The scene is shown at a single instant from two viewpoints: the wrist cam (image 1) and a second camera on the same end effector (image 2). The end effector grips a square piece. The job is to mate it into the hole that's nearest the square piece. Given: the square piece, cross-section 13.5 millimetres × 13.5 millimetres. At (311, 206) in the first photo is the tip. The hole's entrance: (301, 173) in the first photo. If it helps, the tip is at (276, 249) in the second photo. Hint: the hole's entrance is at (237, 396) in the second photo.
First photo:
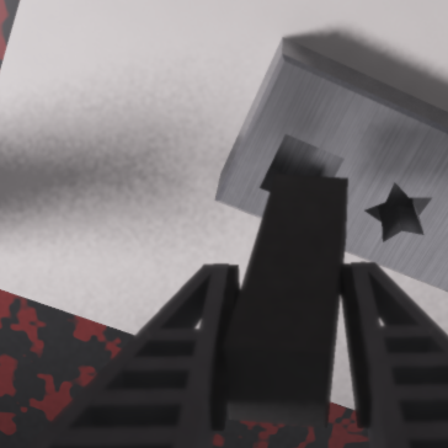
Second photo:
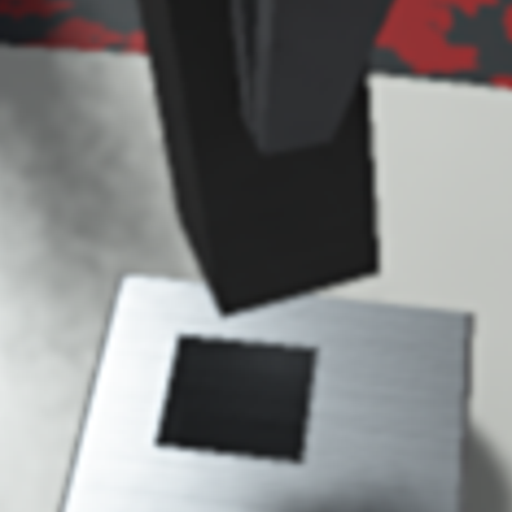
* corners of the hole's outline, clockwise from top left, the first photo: (285, 133), (344, 158), (316, 211), (259, 187)
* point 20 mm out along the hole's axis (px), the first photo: (303, 216)
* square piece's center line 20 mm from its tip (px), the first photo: (299, 270)
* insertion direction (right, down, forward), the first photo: [-0.03, -0.42, 0.90]
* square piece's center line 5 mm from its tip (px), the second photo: (270, 202)
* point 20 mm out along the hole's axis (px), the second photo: (238, 254)
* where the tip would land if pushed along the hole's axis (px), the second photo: (271, 400)
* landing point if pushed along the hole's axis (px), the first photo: (308, 161)
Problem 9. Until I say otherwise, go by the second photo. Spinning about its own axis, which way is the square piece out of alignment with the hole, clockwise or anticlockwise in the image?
It's out anticlockwise.
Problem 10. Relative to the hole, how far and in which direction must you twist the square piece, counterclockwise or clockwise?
Twist it 25° clockwise.
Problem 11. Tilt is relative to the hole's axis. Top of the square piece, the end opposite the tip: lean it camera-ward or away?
Camera-ward
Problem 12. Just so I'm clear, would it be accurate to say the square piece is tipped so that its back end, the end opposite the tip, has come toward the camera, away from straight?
No
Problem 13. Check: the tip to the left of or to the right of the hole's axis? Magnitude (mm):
3.2 mm right
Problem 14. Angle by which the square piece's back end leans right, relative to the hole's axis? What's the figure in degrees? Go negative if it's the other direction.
-7
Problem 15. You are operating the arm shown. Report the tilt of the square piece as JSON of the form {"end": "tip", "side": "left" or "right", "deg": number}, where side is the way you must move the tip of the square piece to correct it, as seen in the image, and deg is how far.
{"end": "tip", "side": "left", "deg": 7}
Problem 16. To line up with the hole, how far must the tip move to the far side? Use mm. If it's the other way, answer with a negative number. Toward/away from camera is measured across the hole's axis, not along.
0.5
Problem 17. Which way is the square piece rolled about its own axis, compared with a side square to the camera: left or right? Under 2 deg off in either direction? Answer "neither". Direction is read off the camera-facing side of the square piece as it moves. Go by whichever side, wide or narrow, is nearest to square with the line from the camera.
right
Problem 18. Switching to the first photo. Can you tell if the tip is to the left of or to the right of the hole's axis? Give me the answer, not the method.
right
